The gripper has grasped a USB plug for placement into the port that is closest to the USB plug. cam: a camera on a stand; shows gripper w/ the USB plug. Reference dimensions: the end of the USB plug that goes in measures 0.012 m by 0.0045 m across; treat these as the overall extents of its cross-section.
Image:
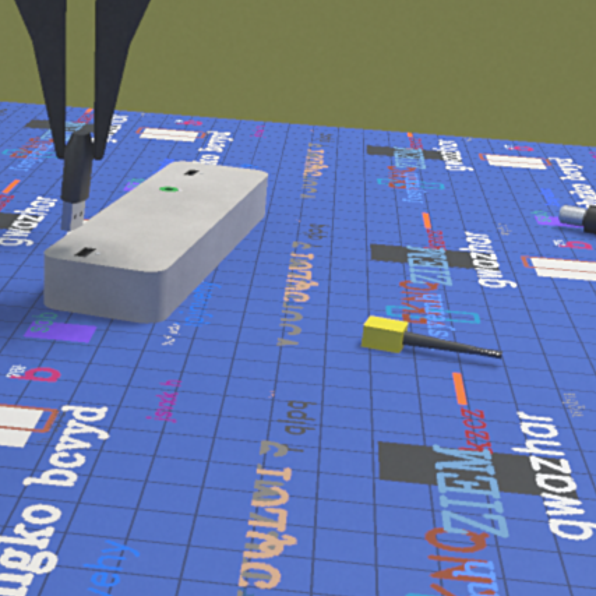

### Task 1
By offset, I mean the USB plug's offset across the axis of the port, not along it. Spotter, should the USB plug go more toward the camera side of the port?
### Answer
Yes

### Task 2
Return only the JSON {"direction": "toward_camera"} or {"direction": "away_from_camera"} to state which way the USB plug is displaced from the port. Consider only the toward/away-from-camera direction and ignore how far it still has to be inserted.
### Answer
{"direction": "away_from_camera"}

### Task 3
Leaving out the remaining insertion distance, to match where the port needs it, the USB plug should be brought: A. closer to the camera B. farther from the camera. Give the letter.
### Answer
A

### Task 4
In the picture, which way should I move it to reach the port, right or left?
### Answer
right

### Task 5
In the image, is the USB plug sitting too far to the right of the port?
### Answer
No

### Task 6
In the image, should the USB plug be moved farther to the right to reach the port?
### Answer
Yes

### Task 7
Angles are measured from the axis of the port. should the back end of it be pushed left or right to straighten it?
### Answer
left
